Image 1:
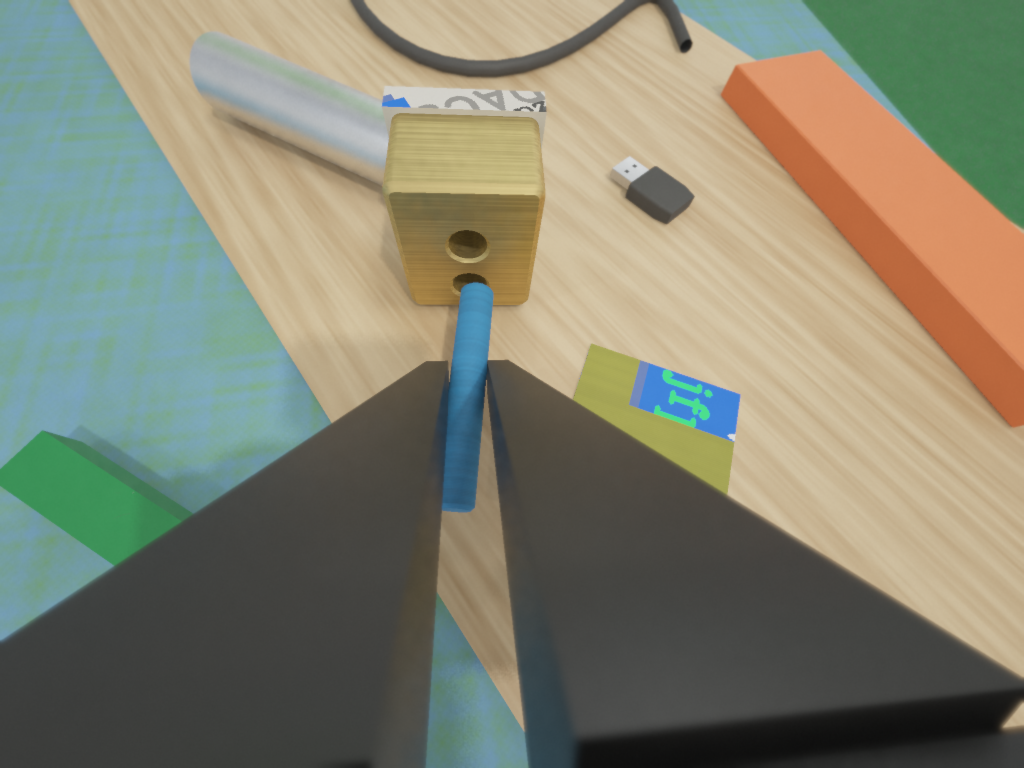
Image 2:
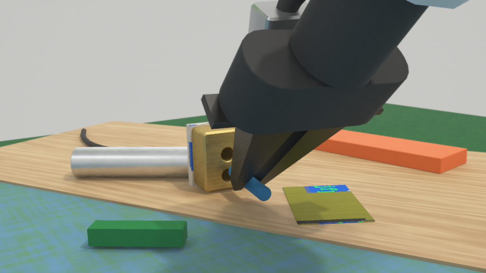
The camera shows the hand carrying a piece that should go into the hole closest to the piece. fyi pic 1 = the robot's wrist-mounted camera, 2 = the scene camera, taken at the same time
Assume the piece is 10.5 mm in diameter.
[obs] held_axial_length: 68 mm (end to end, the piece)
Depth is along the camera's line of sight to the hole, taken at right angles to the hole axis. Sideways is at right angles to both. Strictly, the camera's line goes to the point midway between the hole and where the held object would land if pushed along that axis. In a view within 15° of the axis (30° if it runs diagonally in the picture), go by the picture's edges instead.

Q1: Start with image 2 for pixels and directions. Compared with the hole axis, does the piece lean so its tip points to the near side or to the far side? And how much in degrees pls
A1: far side, 4 degrees

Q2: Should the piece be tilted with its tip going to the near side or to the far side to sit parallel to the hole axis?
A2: near side

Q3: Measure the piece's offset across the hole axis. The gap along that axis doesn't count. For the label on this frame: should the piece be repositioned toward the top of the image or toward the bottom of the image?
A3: Bottom

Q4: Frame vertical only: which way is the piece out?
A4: Toward the top

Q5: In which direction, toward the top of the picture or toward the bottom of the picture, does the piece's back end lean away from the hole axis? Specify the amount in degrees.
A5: down, 3 degrees

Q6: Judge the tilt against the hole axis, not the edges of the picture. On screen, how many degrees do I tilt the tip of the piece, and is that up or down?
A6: 3°, down
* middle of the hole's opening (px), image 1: (469, 286)
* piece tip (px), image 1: (477, 290)
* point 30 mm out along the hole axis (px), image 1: (469, 365)
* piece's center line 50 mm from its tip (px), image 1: (461, 442)
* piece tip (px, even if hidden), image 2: (234, 171)
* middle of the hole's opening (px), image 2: (228, 175)
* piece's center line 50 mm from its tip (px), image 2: (256, 187)
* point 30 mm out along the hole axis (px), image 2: (243, 184)
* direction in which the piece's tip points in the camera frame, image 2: [-0.34, -0.19, 0.92]
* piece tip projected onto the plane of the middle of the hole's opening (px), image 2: (231, 169)
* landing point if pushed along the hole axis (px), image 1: (477, 276)

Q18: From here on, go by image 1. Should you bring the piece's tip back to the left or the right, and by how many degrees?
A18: The left, 5°
